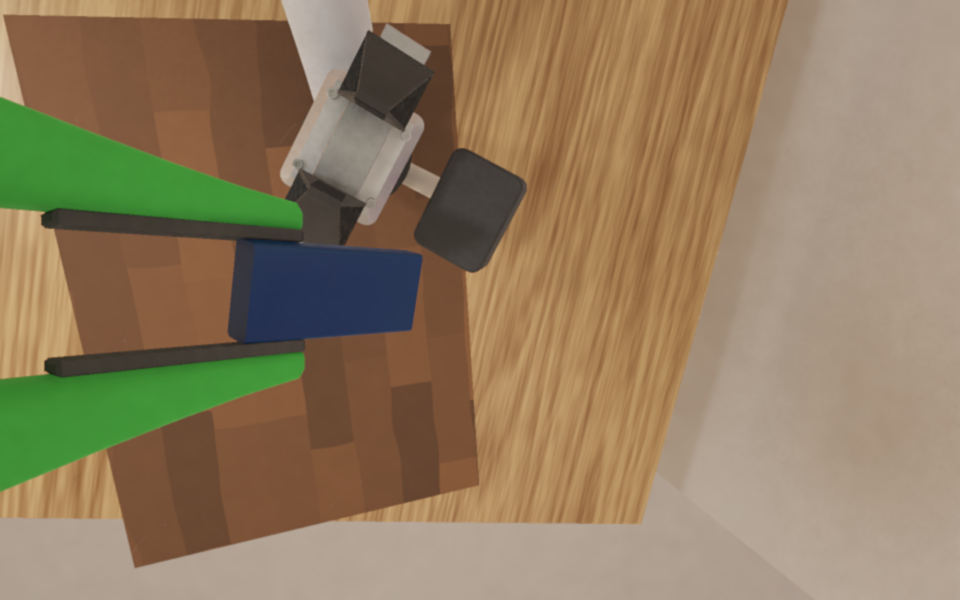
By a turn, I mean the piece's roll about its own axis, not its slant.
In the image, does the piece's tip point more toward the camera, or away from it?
Away
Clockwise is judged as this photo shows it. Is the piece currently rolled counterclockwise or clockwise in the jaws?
Clockwise
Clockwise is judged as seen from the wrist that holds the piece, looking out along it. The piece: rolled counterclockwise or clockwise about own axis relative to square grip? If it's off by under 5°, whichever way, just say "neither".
Clockwise
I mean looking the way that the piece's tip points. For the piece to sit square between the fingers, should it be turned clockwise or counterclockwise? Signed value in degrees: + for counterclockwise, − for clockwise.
13
